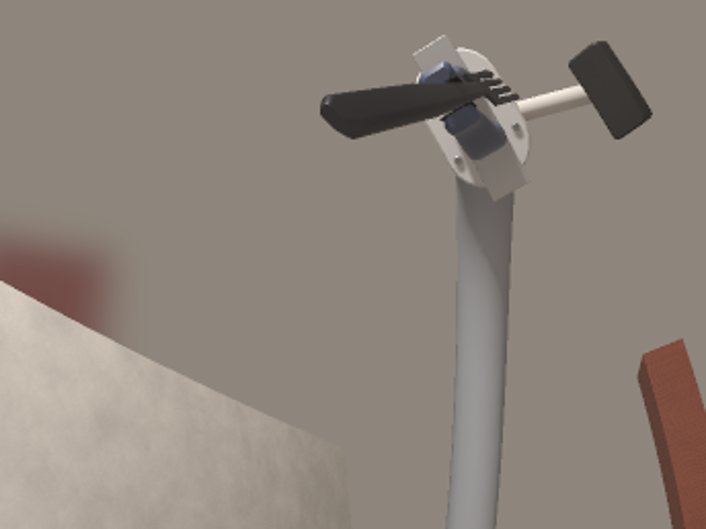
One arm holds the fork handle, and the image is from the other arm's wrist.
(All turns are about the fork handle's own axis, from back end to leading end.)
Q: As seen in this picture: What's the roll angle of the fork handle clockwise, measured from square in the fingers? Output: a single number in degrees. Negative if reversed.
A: -19

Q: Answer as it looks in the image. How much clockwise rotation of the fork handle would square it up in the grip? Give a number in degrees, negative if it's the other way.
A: 19

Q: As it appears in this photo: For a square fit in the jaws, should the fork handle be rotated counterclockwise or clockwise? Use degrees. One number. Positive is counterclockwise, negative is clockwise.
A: -19
